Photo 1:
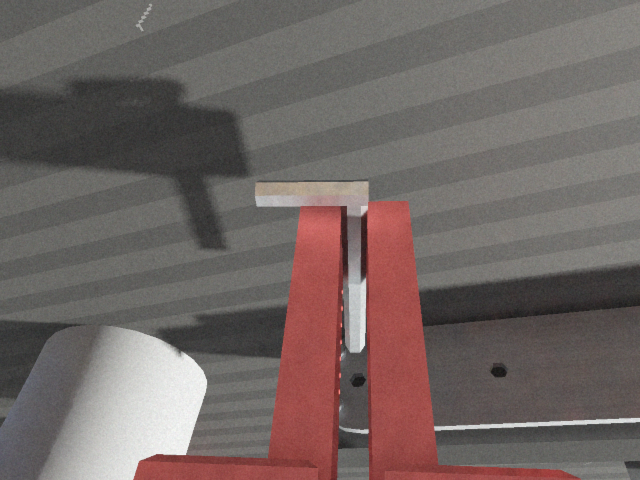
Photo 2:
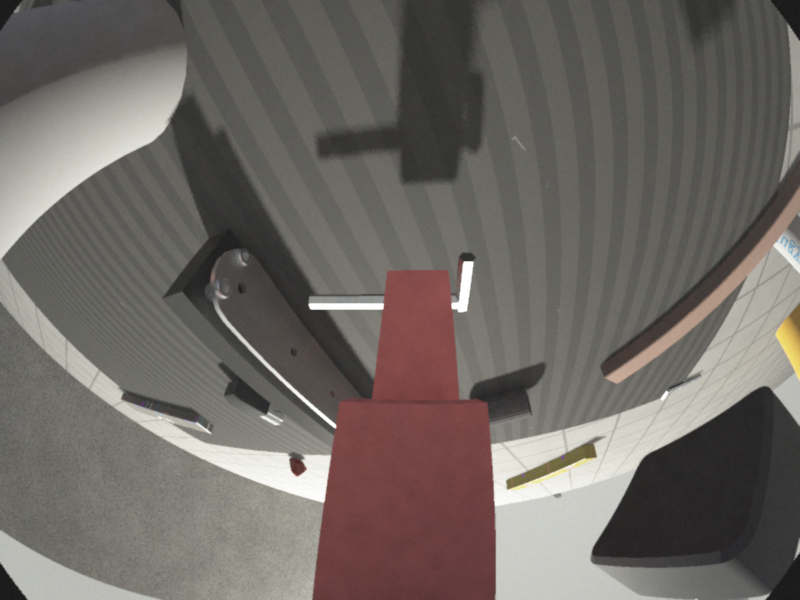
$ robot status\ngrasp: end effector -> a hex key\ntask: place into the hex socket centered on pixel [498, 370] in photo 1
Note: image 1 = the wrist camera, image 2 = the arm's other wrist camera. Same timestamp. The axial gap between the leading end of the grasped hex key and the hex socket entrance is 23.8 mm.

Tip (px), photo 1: (355,345)
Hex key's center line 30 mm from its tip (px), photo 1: (354,231)
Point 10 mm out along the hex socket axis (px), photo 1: (497,344)
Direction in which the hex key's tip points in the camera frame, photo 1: [0.06, 0.71, 0.71]
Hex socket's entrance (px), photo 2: (293,351)
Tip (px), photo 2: (310,301)
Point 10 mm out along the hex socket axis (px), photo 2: (317,348)
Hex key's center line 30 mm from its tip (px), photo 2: (431,301)
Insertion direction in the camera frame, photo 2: [-0.96, 0.18, 0.23]
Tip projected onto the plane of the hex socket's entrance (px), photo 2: (243,315)
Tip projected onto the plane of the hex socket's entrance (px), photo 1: (379,404)
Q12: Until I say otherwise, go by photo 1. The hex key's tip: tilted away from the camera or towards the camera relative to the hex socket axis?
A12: Away
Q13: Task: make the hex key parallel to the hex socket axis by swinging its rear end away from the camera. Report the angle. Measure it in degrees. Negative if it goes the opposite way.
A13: 2
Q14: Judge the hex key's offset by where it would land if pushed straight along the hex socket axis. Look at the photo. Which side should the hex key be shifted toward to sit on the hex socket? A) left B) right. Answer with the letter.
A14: B
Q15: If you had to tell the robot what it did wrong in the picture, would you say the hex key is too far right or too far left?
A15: I'd say it's too far left.
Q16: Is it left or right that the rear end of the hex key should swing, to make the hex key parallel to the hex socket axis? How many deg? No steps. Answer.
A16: Left, 13 degrees
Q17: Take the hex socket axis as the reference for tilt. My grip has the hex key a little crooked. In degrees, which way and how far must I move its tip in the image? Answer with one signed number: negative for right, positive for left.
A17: -13°
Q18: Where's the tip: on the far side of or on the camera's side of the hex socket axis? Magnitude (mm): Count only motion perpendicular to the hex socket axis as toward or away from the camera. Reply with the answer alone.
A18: Camera's side, 3.6 mm
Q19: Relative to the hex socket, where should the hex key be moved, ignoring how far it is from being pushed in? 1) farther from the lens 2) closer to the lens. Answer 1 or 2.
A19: 1
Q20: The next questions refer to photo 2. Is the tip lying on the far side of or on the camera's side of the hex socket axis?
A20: Camera's side
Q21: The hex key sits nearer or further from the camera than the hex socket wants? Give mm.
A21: Nearer, 23.4 mm.
